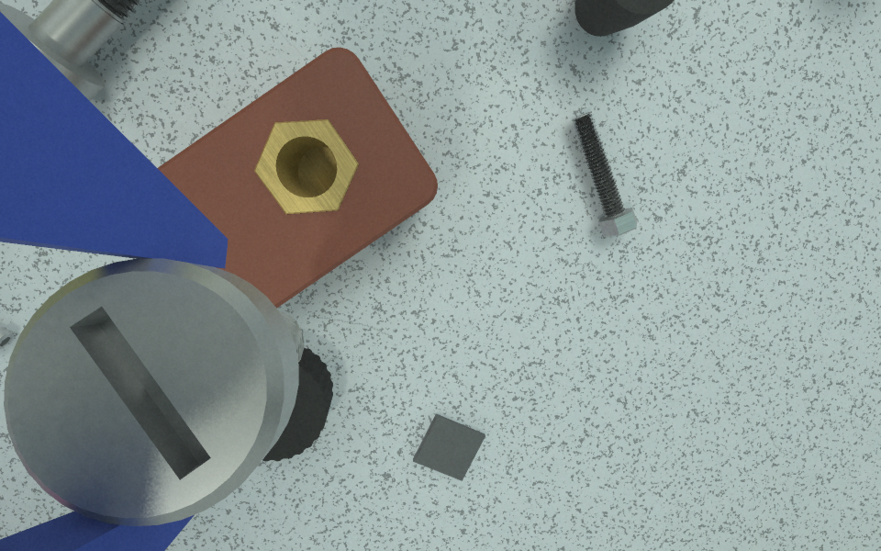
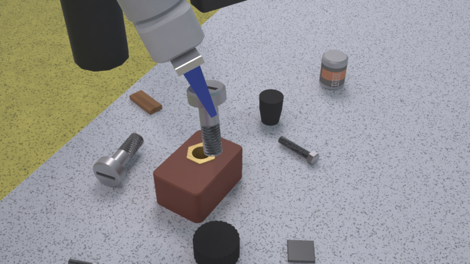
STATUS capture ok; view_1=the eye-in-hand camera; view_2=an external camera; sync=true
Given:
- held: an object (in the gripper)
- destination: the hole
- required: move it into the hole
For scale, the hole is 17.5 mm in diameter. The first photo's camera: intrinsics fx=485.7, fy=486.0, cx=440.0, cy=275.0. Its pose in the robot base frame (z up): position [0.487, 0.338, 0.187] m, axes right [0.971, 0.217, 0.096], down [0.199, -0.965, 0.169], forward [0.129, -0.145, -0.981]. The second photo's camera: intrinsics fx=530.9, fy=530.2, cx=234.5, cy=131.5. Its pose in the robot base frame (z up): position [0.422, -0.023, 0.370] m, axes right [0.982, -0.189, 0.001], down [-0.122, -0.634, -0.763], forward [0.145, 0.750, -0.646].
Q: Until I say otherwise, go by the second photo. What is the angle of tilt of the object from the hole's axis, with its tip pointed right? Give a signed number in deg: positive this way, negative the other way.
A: +4

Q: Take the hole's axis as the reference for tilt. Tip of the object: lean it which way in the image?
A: Left

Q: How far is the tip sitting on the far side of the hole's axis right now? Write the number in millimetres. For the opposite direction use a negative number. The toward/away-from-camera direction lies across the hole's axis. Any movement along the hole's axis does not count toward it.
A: -40.4

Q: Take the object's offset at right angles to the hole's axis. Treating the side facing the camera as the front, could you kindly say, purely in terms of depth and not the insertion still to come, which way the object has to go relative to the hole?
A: Toward the back

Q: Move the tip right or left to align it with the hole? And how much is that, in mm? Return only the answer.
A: Left, 10.3 mm

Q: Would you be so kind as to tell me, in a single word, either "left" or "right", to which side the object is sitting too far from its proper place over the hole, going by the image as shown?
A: right

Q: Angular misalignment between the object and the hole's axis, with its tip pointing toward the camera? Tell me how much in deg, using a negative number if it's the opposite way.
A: +12

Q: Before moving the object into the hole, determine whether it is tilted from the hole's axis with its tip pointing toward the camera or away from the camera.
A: Toward
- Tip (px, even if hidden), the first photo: (270, 343)
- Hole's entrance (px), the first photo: (306, 167)
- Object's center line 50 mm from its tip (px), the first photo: (174, 380)
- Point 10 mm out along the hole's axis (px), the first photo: (300, 165)
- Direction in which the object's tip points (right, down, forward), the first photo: [-0.10, 0.04, 0.99]
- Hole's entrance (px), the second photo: (201, 152)
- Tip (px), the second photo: (213, 151)
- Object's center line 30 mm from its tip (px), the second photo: (209, 119)
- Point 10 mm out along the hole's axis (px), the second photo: (200, 144)
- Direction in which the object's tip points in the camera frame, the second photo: [0.08, 0.87, 0.48]
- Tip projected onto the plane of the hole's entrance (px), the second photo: (214, 183)
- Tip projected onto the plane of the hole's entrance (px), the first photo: (300, 306)

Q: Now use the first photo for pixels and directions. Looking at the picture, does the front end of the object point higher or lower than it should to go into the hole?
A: lower
